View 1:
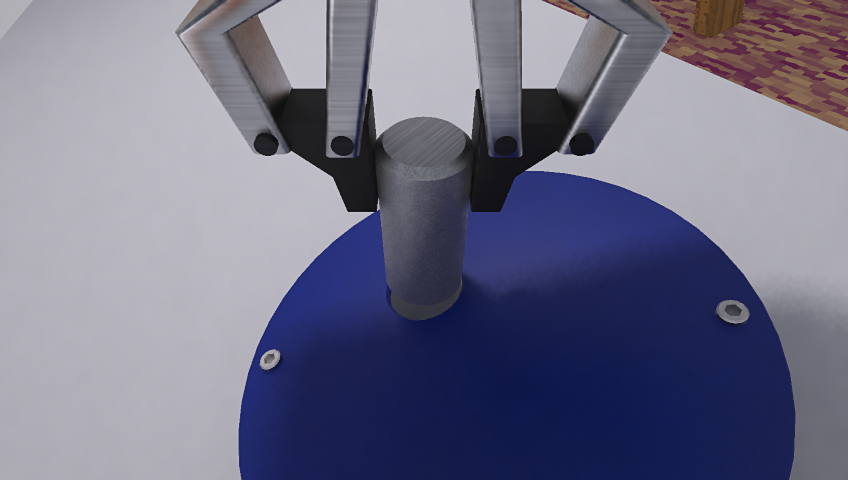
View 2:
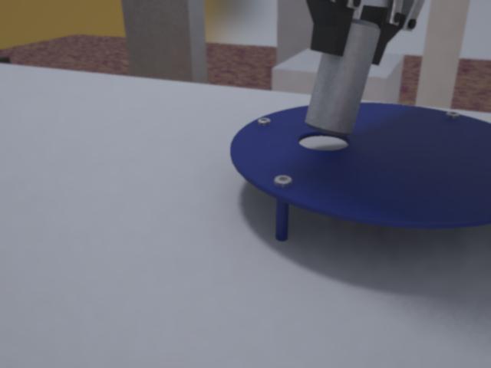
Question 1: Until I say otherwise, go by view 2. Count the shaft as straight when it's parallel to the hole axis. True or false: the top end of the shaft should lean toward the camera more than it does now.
True
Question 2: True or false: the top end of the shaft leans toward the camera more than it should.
False
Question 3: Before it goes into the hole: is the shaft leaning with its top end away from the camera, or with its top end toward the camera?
away
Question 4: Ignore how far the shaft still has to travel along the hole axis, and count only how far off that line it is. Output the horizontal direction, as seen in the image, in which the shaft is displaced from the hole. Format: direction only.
right
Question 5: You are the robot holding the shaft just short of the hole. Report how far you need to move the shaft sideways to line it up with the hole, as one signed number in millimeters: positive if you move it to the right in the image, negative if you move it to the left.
-1 mm
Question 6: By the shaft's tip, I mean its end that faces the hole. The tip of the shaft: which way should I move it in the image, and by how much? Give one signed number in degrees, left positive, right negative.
-11°
